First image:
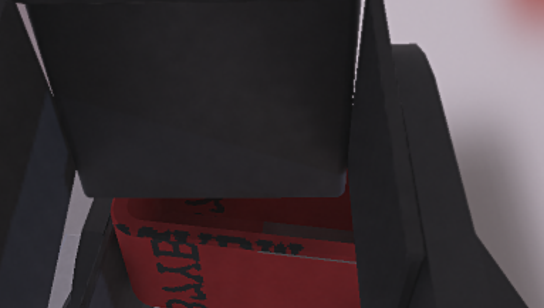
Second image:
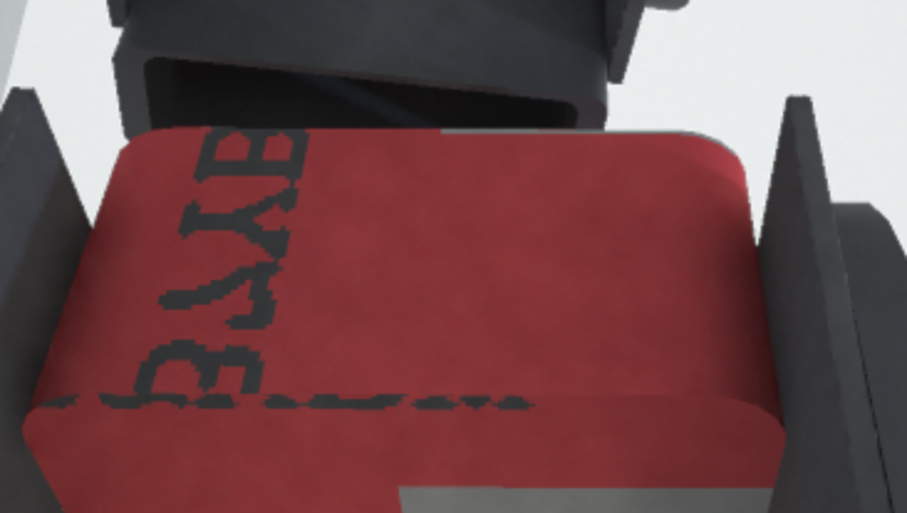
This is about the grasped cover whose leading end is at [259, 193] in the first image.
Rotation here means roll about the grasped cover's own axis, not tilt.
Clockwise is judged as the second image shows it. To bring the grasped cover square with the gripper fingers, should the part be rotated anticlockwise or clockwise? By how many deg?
0 degrees
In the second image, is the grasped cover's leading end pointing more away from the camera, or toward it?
away
